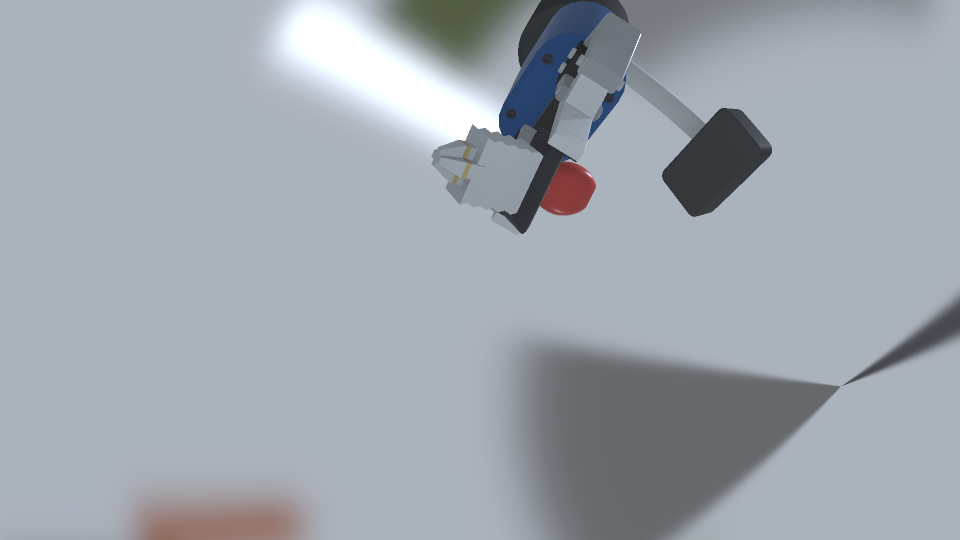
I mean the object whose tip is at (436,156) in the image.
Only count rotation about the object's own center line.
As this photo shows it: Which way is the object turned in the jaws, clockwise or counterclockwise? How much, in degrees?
counterclockwise, 22°

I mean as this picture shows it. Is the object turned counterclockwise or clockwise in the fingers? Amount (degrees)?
counterclockwise, 22°

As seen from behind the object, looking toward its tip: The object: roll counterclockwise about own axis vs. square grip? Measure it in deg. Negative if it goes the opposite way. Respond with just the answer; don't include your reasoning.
-22

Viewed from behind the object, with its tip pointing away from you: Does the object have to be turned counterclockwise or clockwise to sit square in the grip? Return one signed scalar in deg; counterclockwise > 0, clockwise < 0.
22
